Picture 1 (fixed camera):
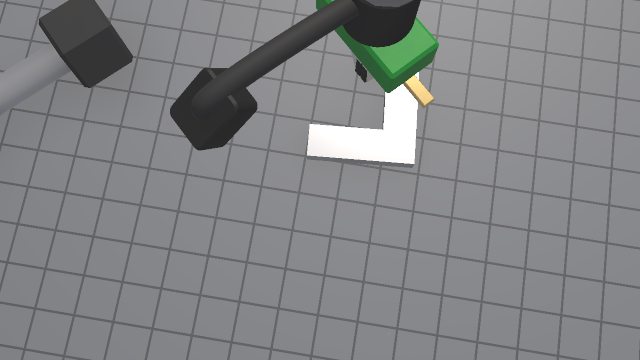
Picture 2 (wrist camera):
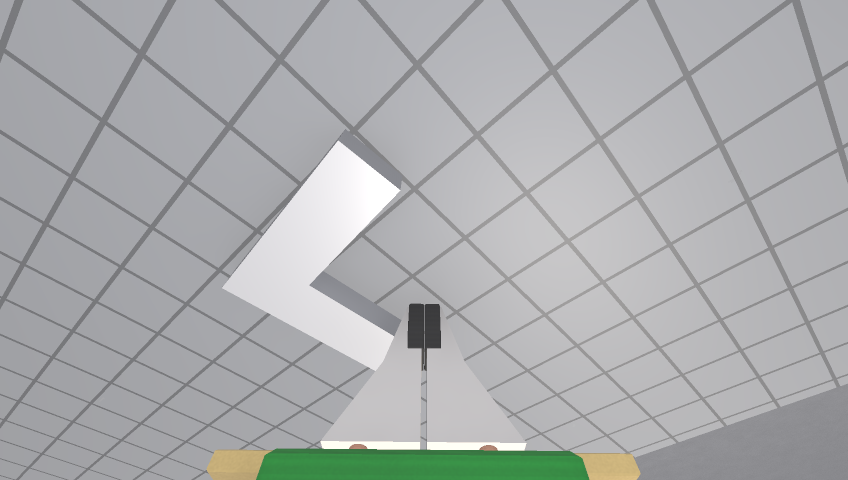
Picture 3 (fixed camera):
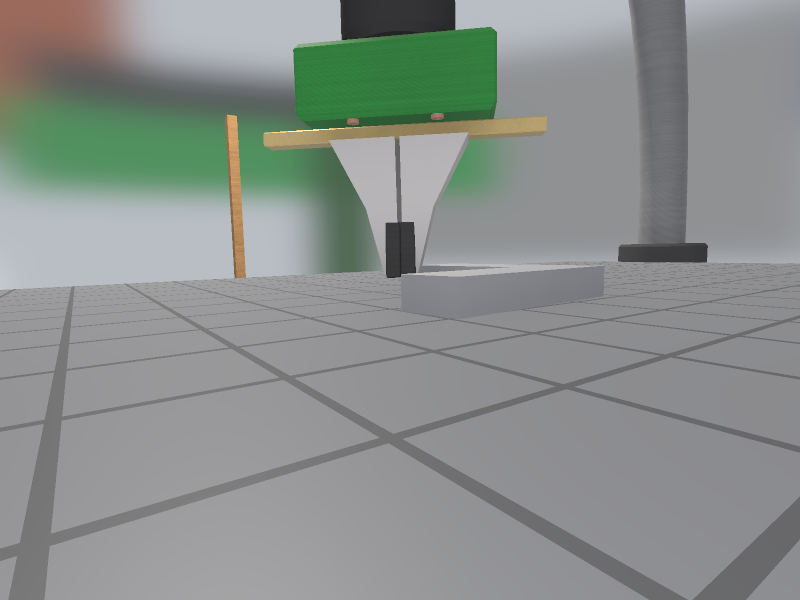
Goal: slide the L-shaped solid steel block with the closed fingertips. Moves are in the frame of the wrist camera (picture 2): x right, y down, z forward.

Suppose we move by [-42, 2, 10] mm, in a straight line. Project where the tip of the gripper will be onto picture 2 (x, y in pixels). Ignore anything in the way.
[333, 314]

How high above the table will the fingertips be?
0 mm

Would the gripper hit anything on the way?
Yes
